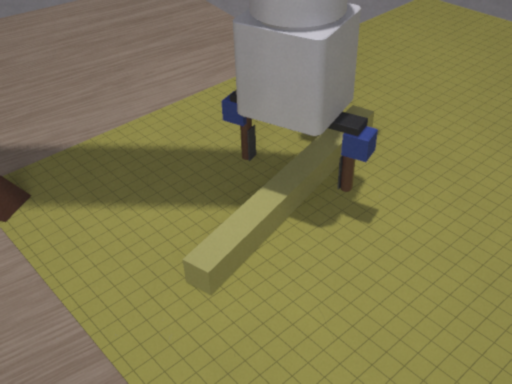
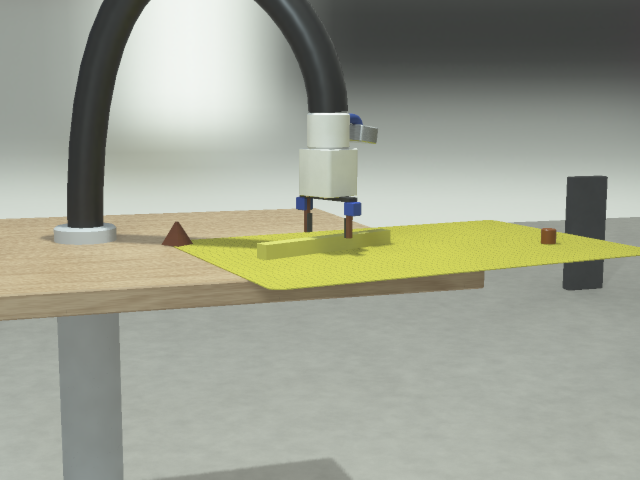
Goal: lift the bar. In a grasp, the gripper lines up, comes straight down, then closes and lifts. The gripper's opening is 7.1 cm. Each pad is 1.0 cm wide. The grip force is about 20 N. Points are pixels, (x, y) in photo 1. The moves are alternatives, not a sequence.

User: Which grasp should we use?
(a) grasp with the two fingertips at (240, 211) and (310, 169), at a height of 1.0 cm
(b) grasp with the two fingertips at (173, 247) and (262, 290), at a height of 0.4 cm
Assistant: (b)

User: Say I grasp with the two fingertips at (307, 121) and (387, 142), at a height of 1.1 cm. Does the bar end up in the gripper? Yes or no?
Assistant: Yes

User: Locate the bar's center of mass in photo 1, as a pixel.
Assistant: (293, 184)

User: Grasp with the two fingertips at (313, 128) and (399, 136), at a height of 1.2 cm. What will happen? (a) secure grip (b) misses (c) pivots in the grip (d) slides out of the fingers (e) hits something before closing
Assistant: c

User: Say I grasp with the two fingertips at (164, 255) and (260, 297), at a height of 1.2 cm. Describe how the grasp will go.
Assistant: It's held firmly, and lifts cleanly.

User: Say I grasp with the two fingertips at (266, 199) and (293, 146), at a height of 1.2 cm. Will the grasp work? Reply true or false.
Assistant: false
